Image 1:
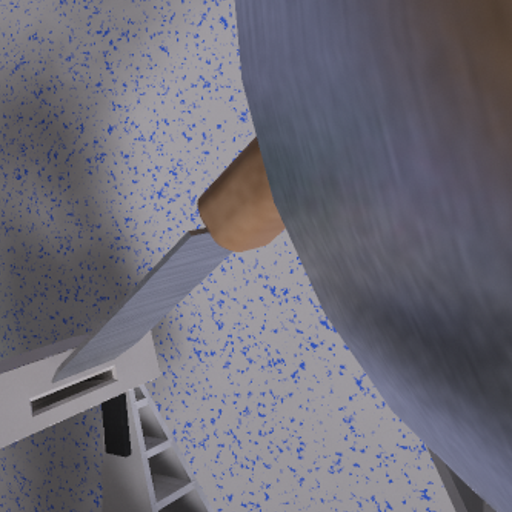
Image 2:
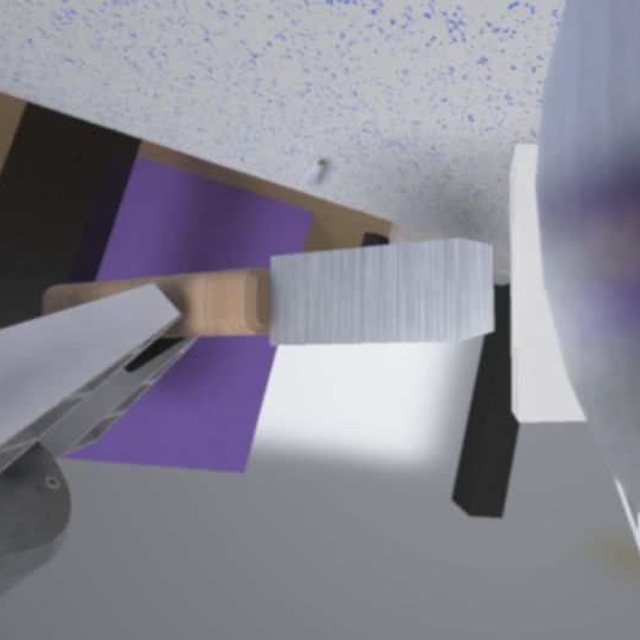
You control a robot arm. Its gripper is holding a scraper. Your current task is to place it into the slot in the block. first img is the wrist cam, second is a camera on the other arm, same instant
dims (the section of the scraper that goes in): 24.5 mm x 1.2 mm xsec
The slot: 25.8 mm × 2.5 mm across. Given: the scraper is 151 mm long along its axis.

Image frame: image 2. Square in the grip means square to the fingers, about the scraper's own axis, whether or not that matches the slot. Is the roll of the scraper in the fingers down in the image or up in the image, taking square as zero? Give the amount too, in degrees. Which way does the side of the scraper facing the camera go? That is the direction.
0 degrees
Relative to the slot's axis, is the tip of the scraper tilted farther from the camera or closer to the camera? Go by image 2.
Closer
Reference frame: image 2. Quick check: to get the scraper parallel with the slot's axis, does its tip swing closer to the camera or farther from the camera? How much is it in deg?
22 degrees farther
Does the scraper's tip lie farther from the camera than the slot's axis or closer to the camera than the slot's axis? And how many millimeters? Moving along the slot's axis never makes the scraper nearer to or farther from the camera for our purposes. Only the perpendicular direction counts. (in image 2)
4.4 mm farther
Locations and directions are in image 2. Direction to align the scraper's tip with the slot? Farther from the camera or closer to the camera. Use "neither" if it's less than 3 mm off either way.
Closer
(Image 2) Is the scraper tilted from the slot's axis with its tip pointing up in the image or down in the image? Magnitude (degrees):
3 degrees up
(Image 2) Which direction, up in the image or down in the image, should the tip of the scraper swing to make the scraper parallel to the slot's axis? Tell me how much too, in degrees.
3 degrees down
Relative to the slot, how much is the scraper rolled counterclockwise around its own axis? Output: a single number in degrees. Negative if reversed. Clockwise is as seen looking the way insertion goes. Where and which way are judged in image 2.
0
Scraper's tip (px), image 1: [84, 369]
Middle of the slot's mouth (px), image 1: [76, 389]
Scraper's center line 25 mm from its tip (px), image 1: [133, 321]
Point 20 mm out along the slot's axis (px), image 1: [124, 384]
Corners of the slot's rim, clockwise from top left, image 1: [32, 401], [113, 368], [115, 378], [34, 412]
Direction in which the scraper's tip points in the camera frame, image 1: [-0.56, 0.67, 0.48]
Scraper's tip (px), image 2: [493, 287]
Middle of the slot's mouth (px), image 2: [514, 286]
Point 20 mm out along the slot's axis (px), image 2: [423, 286]
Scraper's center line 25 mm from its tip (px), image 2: [398, 293]
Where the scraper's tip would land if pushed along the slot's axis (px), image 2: [512, 287]
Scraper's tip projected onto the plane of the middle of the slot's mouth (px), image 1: [74, 371]
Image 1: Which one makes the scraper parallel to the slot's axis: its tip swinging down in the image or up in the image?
Up
